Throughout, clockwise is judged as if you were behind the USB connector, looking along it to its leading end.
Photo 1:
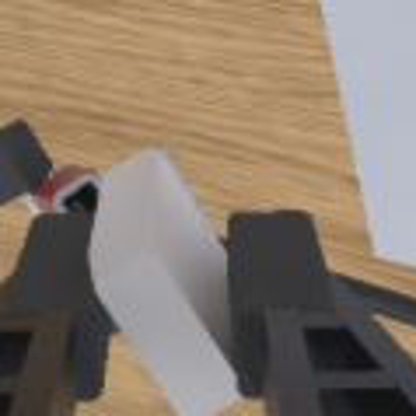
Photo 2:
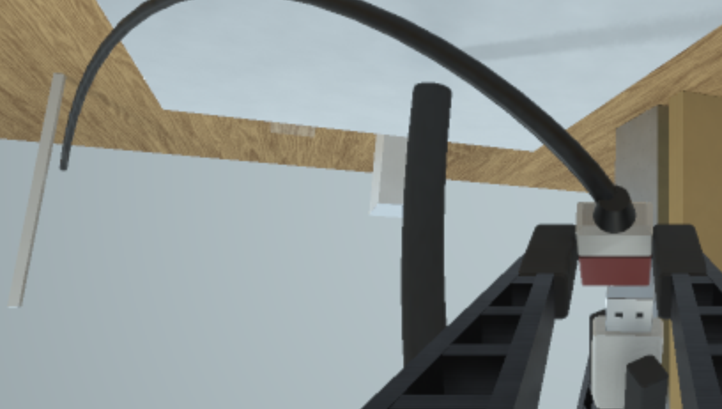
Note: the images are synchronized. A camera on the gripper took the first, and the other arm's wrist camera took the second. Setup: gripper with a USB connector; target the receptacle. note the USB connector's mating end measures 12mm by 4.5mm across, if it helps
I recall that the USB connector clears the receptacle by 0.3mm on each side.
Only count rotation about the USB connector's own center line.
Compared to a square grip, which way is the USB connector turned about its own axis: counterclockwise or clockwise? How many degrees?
31° counterclockwise
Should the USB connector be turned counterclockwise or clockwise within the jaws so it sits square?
Clockwise
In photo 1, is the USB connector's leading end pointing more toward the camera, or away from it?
Away
